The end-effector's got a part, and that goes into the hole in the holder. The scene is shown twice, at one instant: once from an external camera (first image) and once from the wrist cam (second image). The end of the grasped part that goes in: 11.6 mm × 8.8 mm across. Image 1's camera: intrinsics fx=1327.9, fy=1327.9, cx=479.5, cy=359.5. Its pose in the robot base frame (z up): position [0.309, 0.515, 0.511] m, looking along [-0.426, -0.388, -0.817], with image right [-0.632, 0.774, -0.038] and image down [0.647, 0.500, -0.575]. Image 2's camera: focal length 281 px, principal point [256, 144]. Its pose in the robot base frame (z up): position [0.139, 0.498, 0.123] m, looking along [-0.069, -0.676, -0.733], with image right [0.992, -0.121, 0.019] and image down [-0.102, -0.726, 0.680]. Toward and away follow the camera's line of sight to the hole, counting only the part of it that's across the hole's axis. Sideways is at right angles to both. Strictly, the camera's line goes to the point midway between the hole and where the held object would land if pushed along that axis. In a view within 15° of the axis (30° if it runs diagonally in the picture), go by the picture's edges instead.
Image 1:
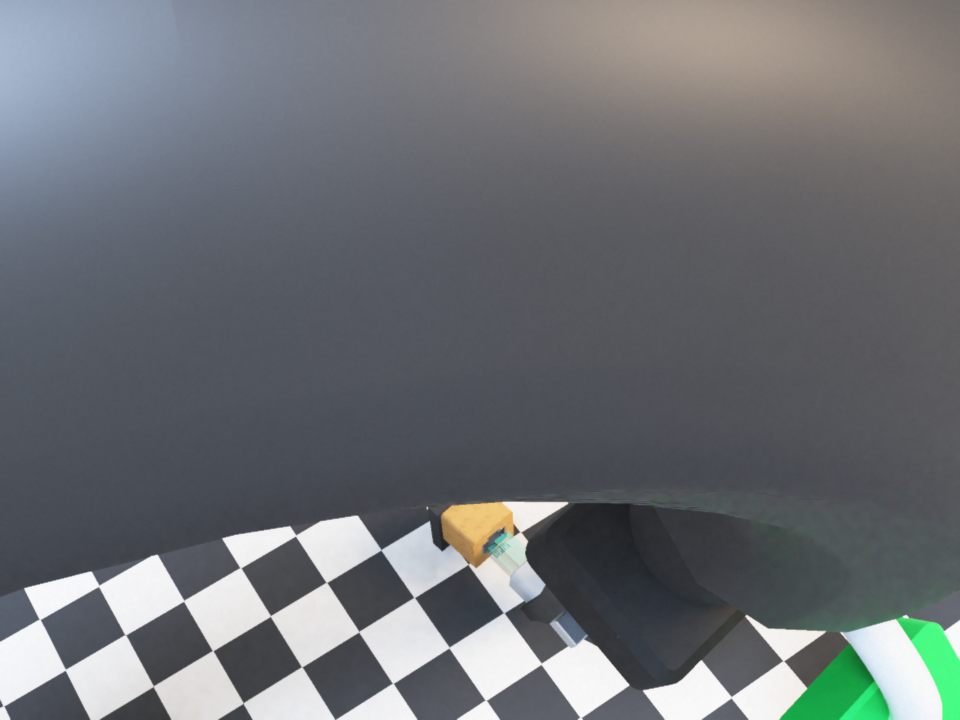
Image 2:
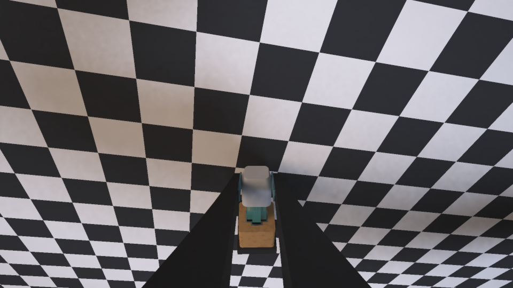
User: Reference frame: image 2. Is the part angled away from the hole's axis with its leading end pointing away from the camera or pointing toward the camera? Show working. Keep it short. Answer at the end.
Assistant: Leading end at [256, 215]
30 mm back along its center line: [256, 180]
If it were straight, that would be at [256, 184]
The difference has a component of 4.6 px away from the camera
At about 1.42 px/mm, that's 4.6 / 1.42 = 3.2 mm
Its back end leans asin(3.2 / 30) = 6° that way, so its leading end points toward the camera
Answer: toward
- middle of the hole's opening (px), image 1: [493, 540]
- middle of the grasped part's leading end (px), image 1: [497, 542]
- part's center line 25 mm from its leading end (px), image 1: [540, 585]
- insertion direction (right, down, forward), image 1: [-0.69, -0.57, 0.44]
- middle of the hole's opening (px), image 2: [256, 216]
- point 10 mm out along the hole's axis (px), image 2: [256, 206]
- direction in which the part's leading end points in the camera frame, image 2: [0.00, 0.80, 0.60]
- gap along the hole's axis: 2.1 mm
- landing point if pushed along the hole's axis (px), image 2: [256, 217]
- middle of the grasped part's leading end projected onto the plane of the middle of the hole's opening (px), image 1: [493, 539]
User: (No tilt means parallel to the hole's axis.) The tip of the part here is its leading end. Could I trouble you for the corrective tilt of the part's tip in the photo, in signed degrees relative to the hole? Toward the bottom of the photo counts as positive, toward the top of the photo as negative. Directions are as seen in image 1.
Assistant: +2°
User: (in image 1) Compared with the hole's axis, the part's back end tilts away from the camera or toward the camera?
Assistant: away
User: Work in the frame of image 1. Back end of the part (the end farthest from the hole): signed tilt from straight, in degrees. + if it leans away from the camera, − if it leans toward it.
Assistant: 6°
